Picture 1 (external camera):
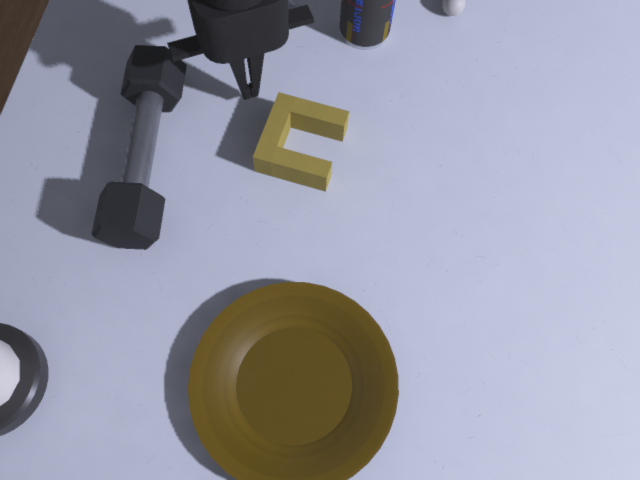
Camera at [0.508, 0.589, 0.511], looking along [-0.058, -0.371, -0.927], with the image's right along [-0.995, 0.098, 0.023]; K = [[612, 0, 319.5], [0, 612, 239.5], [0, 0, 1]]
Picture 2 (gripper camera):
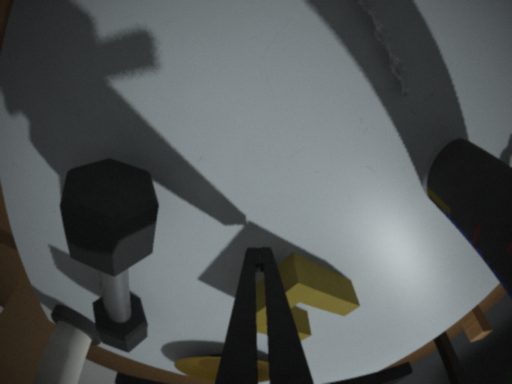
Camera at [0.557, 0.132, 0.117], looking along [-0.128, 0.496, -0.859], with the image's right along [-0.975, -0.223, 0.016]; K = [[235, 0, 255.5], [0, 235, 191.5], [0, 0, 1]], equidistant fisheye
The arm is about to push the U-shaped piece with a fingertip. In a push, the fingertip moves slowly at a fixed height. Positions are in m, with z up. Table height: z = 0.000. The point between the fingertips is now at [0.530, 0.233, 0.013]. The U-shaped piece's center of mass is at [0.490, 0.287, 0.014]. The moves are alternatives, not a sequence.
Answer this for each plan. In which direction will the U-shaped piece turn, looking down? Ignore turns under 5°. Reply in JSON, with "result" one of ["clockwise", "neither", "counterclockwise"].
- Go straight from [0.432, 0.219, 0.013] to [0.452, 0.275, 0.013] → {"result": "clockwise"}
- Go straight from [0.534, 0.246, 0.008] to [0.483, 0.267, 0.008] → {"result": "clockwise"}
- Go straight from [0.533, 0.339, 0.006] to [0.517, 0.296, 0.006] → {"result": "clockwise"}
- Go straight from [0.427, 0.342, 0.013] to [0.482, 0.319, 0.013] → {"result": "clockwise"}
